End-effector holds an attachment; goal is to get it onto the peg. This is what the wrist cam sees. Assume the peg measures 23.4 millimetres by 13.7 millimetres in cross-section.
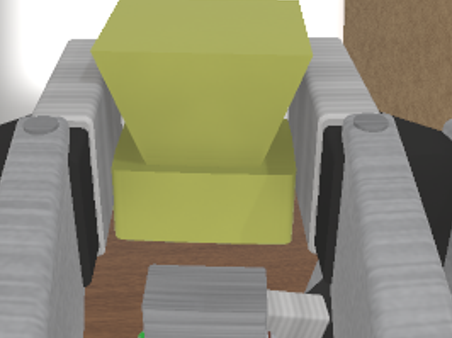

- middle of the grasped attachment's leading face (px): [205, 210]
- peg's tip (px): [205, 288]
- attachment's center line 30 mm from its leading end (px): [205, 54]
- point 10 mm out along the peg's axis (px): [205, 247]
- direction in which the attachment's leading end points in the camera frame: [-0.01, 0.94, 0.35]
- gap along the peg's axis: 1.83 cm
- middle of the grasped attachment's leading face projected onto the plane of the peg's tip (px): [205, 287]
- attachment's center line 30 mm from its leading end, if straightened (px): [204, 54]
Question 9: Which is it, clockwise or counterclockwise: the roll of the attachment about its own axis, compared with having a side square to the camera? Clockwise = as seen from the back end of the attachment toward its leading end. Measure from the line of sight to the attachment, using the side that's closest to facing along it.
clockwise
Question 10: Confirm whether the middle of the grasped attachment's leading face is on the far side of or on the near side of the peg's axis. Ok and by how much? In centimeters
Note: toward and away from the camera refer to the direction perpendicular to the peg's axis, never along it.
0.00 cm
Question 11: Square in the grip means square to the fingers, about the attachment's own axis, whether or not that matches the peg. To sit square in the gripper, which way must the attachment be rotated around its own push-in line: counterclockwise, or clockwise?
It must be rotated counterclockwise, by 3.3 degrees.
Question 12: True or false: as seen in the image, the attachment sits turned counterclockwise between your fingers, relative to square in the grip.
False
